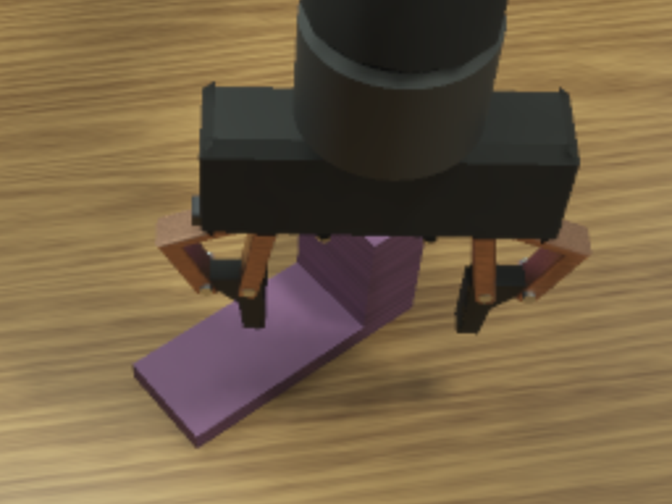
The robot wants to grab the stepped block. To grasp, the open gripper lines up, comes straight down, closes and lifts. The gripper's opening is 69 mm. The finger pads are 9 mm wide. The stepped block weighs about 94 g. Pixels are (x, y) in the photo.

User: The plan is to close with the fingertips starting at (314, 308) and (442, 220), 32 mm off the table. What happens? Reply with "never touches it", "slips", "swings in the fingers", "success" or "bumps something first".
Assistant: success
